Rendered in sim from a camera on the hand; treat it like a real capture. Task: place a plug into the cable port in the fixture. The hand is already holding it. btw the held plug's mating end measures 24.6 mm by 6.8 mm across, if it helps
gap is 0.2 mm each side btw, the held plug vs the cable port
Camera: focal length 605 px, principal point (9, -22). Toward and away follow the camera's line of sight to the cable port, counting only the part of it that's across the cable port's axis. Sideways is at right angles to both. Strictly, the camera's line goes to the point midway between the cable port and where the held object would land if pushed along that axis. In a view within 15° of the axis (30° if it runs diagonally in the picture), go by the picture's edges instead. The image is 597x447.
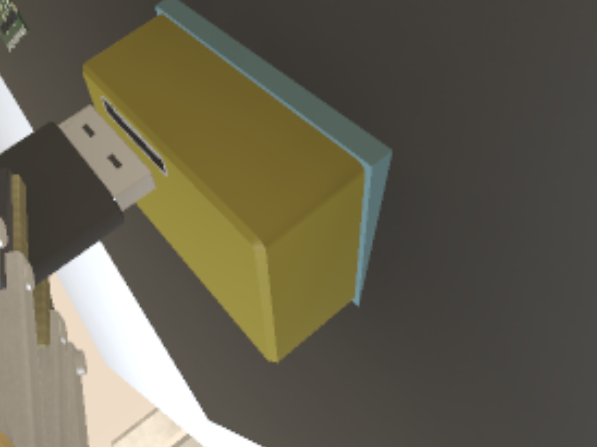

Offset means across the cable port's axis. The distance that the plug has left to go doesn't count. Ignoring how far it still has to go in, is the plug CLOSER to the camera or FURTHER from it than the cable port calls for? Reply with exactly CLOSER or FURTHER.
CLOSER
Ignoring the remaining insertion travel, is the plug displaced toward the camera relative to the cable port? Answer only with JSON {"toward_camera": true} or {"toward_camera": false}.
{"toward_camera": true}
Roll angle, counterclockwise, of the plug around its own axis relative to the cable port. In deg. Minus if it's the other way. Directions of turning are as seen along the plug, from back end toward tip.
+3
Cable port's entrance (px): (132, 133)
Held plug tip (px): (121, 143)
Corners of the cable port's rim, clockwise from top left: (102, 96), (161, 158), (166, 174), (107, 112)
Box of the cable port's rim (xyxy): [102, 96, 166, 174]
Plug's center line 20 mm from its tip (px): (48, 192)
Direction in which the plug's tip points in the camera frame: [0.85, -0.50, 0.19]
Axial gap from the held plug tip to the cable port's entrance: 7.5 mm
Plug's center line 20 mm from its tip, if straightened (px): (48, 193)
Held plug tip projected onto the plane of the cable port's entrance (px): (147, 125)
